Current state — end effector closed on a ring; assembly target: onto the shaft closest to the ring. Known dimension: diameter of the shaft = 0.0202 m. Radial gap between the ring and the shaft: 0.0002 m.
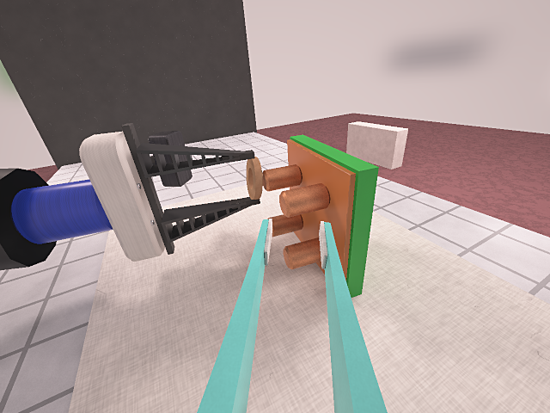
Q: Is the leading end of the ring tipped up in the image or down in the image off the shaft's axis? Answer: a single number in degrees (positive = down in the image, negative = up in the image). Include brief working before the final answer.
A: Leading end at (257, 178)
10 mm back along its center line: (247, 178)
If it were straight, that would be at (247, 180)
The difference has a component of 1.3 px up in the image
At about 1.04 px/mm, that's 1.3 / 1.04 = 1.2 mm
Its rear end leans asin(1.2 / 10) = 7° that way, so its leading end points down in the image
Final answer: +7
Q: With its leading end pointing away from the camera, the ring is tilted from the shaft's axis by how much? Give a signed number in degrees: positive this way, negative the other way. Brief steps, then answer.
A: If it were straight, the ring would be seen about 79° from end-on
It's seen about 76° from end-on
Its rear end leans 79 - 76 = 3° closer to the camera, so its leading end points farther from the camera
Final answer: +3
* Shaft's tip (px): (263, 181)
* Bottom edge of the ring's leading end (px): (258, 199)
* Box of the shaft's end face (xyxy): [261, 172, 266, 190]
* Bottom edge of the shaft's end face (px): (265, 190)
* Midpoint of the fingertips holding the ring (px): (256, 177)
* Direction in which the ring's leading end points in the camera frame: [0.95, -0.09, 0.31]
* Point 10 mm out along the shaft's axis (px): (253, 183)
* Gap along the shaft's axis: 3.0 mm
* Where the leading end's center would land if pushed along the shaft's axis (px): (260, 177)
